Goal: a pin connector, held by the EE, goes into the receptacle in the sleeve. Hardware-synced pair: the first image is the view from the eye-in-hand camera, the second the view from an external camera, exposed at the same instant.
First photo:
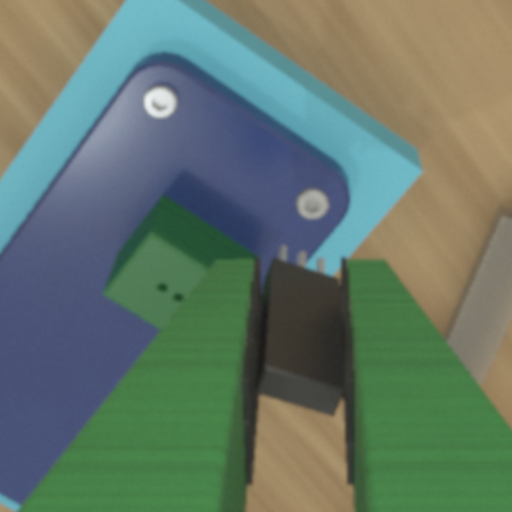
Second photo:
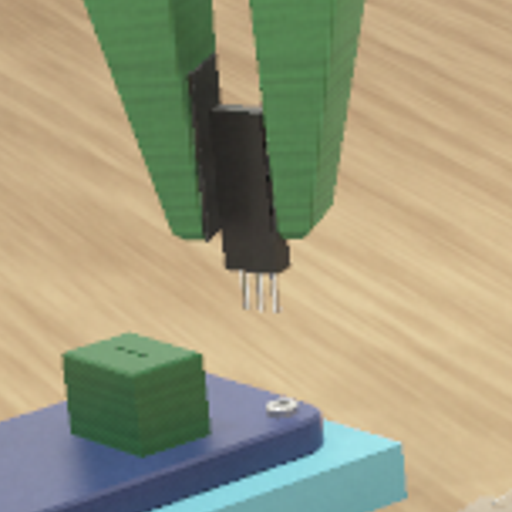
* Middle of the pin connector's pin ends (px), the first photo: (302, 254)
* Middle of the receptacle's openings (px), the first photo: (178, 298)
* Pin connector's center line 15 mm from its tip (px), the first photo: (300, 318)
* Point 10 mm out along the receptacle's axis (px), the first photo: (168, 340)
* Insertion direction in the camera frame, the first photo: [0.01, -0.34, 0.94]
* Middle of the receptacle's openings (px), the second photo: (131, 352)
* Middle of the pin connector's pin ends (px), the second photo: (262, 311)
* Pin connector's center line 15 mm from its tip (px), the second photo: (251, 206)
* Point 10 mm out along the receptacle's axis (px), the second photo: (123, 282)
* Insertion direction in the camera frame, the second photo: [0.08, 0.95, 0.31]
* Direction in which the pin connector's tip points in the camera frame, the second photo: [0.08, 0.95, 0.31]
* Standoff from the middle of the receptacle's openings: 3.0 mm
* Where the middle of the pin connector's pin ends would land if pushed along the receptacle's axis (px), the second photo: (264, 332)
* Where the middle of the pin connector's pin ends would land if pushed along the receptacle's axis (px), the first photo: (302, 243)
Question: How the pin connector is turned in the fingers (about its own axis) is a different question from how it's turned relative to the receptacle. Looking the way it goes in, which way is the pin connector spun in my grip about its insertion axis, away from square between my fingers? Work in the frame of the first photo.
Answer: Clockwise
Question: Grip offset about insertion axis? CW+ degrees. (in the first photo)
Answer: +20.3°
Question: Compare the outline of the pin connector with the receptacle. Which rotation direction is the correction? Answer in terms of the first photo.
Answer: Clockwise
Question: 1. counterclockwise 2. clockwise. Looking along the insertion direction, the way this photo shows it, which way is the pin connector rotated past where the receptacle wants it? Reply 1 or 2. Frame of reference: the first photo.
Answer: 1
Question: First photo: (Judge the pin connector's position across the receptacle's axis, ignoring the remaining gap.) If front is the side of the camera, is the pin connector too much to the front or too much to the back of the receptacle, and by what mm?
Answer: Too much to the front, 10.5 mm.
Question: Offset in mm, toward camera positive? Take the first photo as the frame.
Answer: 10.5 mm
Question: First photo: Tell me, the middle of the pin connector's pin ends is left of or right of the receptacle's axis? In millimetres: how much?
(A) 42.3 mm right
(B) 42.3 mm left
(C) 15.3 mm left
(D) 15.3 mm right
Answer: D
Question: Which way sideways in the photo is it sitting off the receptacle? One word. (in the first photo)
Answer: right
